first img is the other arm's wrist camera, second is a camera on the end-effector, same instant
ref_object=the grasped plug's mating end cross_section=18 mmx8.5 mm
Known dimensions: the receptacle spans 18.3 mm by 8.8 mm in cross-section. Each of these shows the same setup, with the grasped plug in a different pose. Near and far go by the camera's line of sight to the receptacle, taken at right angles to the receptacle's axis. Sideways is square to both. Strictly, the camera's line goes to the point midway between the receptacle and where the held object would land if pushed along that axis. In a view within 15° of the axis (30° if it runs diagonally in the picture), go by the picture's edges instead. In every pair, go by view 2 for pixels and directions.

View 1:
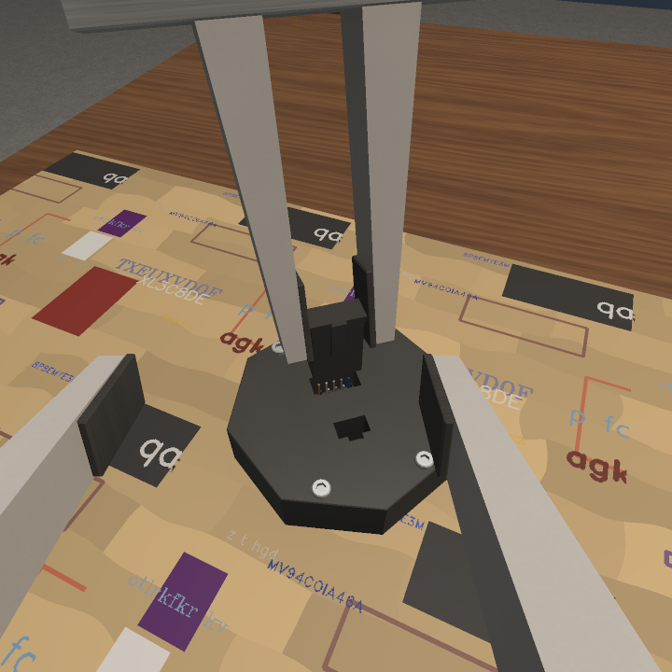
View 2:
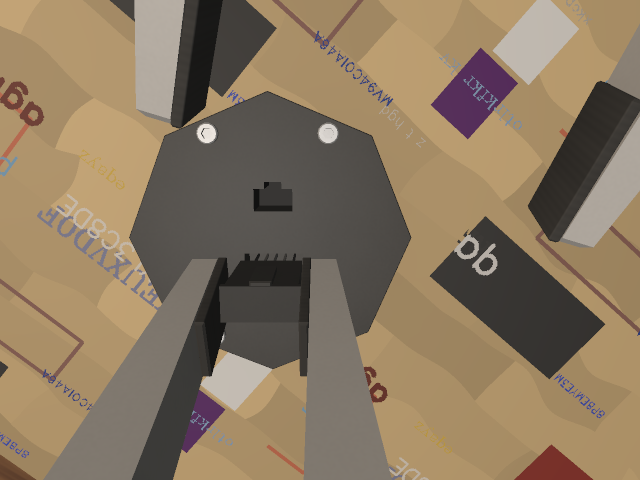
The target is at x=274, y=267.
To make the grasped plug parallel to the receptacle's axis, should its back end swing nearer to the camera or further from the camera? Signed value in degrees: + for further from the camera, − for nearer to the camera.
0
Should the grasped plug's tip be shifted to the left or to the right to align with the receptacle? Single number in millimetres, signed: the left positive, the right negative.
+0.1
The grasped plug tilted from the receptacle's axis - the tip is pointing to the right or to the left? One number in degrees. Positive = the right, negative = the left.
0
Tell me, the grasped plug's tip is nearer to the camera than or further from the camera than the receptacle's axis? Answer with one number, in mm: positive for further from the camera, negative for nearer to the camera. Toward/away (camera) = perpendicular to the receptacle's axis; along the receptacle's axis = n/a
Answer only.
-0.1
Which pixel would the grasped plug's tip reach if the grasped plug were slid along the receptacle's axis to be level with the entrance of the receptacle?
x=274, y=267
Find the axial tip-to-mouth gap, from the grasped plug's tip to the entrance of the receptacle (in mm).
8.7 mm

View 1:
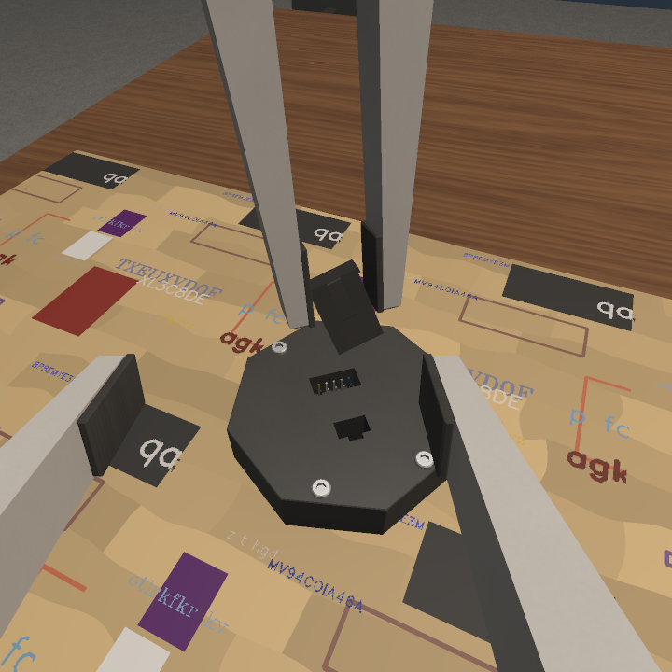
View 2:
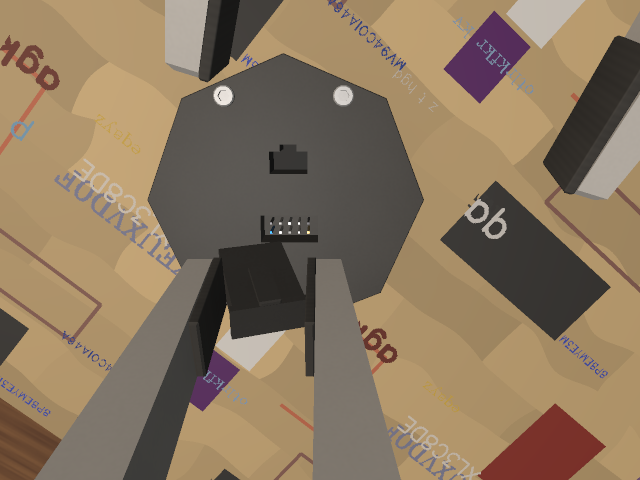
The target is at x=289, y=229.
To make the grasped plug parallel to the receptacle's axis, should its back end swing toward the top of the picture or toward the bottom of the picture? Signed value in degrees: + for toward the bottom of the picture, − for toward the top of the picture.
-19
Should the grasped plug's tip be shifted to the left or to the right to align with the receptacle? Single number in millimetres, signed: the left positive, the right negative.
-10.5
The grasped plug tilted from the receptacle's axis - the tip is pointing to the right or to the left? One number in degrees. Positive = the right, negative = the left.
-17
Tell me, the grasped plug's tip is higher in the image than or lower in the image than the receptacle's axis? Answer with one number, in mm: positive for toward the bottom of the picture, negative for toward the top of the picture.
+4.9
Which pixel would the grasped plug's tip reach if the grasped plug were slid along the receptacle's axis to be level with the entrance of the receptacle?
x=257, y=243
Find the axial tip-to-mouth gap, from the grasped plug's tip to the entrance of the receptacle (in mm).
15.5 mm

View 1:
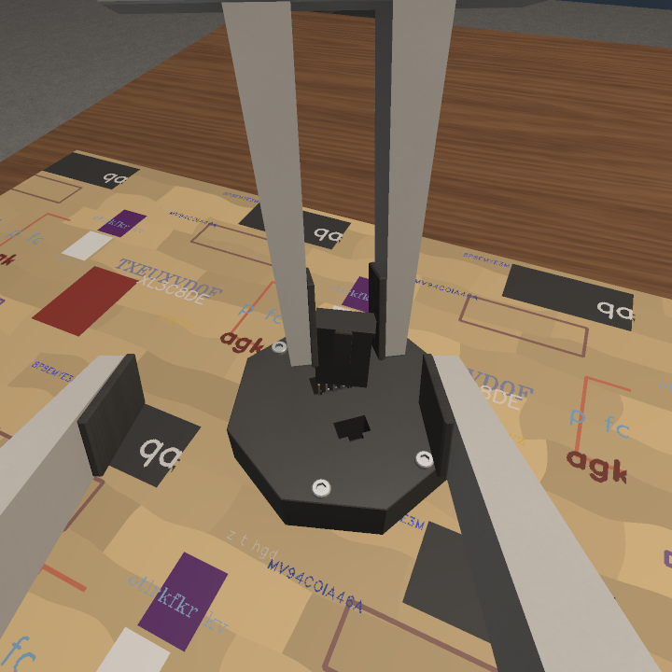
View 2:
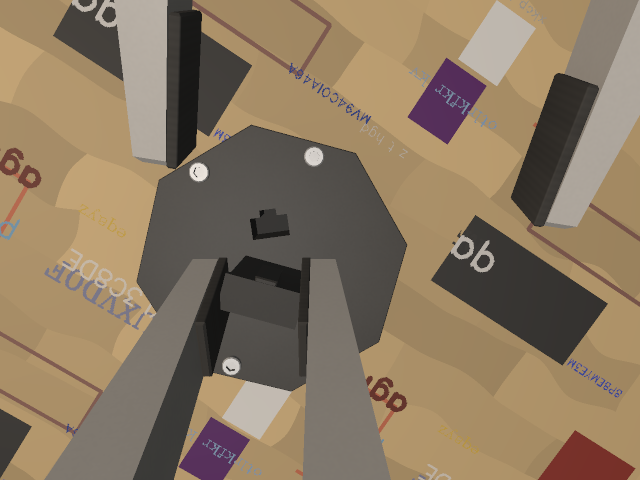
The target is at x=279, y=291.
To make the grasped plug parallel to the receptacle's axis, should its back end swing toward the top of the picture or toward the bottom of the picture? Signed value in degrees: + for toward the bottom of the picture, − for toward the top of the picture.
0
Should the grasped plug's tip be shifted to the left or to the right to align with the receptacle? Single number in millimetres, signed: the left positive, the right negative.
-1.5
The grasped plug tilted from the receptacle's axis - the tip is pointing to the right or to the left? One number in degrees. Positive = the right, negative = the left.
+1
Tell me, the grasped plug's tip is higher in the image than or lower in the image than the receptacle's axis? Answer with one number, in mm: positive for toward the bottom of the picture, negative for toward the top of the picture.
-7.3
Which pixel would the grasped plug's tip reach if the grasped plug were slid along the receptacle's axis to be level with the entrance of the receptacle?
x=274, y=269
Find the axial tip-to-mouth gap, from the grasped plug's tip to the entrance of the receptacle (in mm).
12.1 mm

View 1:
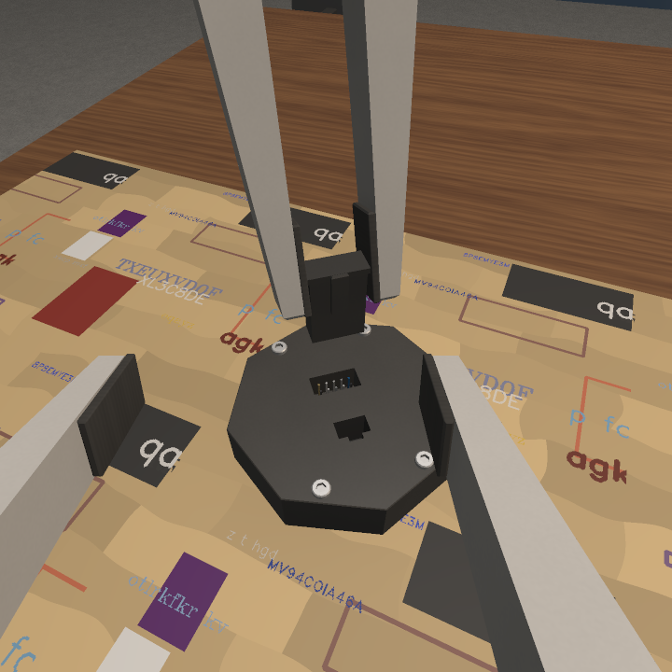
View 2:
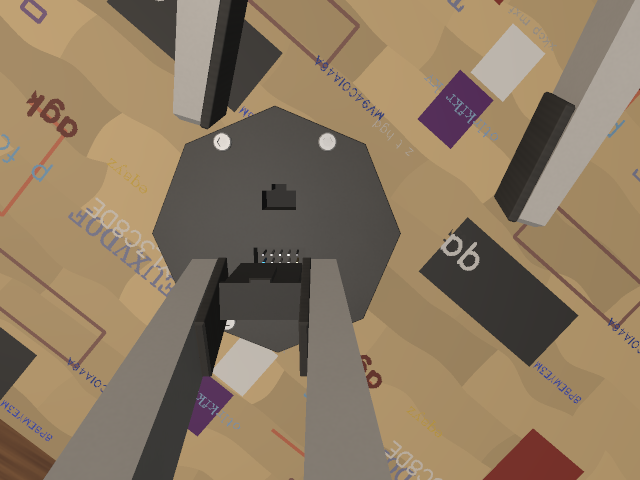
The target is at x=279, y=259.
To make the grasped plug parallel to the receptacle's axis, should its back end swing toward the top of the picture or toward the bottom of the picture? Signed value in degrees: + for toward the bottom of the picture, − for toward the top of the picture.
0
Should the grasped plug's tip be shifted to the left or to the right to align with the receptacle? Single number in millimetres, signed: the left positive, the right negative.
0.0
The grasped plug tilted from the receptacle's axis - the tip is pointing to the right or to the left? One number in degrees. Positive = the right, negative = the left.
0
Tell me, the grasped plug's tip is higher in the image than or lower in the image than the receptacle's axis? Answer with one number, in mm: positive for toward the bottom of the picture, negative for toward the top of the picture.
0.0
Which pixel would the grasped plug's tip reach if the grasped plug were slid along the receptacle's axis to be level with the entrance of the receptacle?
x=279, y=259
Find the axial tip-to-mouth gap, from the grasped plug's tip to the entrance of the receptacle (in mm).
28.7 mm

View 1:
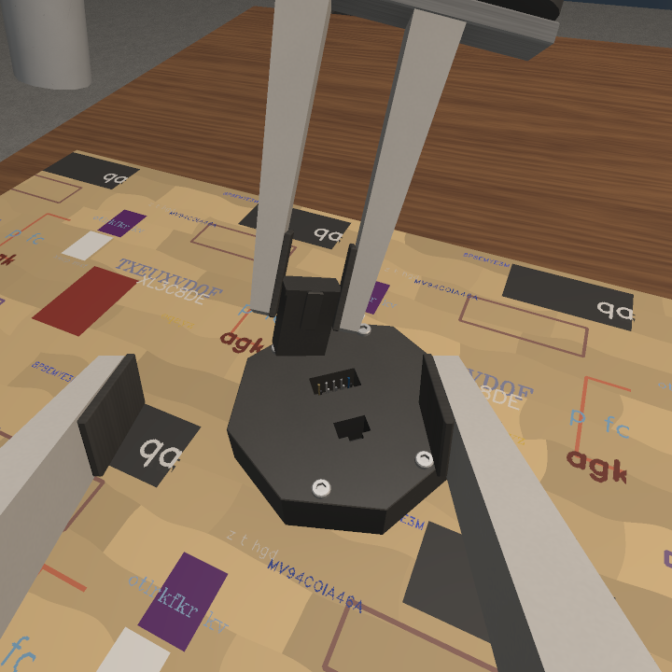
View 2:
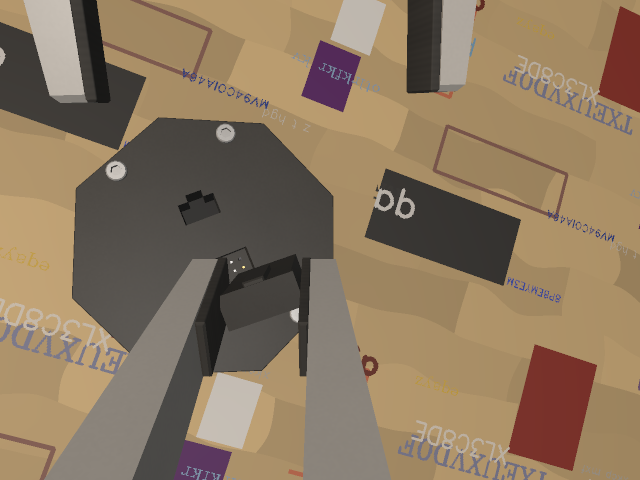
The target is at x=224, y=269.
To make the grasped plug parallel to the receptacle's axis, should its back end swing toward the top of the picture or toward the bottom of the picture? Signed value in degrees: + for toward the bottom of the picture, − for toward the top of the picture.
-12
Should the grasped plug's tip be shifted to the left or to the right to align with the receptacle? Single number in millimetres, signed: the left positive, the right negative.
+13.7
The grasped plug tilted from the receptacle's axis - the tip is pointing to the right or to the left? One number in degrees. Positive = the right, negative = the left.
+11
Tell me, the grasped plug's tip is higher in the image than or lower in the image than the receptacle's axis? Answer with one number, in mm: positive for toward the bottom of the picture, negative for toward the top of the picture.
+2.3
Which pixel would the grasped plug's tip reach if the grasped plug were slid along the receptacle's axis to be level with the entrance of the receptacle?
x=267, y=277
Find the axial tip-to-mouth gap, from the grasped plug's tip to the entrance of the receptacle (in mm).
14.6 mm
